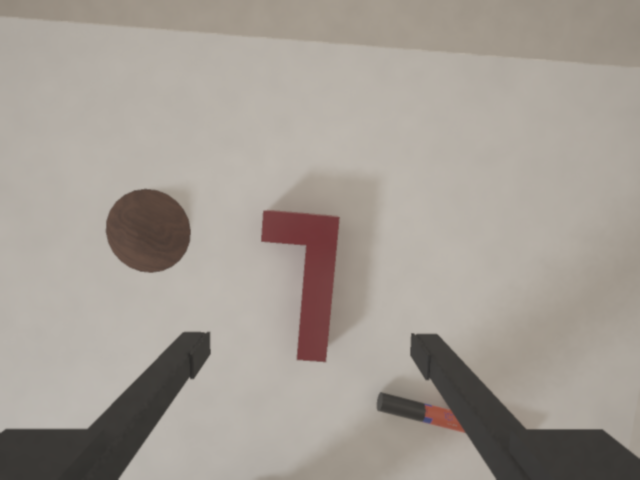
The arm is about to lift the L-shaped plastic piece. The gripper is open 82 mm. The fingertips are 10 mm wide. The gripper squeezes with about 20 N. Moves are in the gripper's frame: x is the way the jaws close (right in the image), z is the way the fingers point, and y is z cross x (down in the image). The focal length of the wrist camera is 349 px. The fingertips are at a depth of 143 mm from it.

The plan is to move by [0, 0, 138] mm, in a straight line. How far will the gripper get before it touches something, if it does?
All the way

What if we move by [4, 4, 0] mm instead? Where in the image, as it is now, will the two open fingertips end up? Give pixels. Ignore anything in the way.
[220, 351] and [418, 352]

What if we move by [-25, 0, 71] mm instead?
[204, 295] and [338, 296]

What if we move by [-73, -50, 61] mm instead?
[109, 212] and [255, 214]

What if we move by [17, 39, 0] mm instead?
[253, 432] and [445, 432]

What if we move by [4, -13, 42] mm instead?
[241, 286] and [396, 288]

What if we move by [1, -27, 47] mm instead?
[236, 258] and [389, 260]

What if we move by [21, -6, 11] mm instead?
[266, 320] and [451, 322]

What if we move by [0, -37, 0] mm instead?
[209, 253] and [414, 256]
